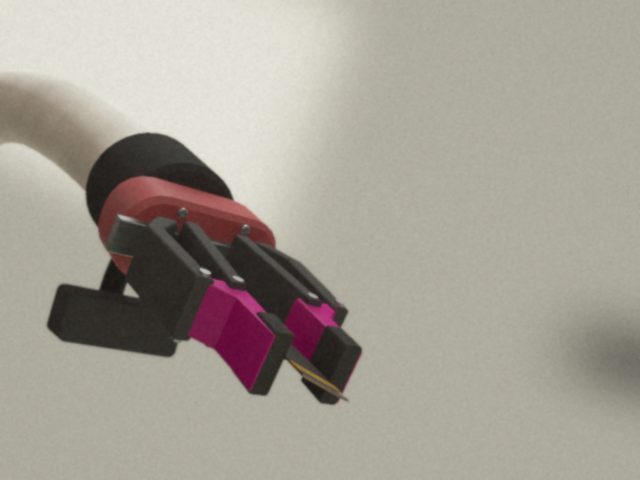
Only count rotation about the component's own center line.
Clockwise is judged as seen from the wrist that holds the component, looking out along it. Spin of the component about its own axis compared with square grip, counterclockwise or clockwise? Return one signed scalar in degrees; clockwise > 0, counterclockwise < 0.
-17.1
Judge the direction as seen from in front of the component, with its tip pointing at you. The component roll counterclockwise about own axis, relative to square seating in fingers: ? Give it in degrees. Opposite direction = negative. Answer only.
-17.1
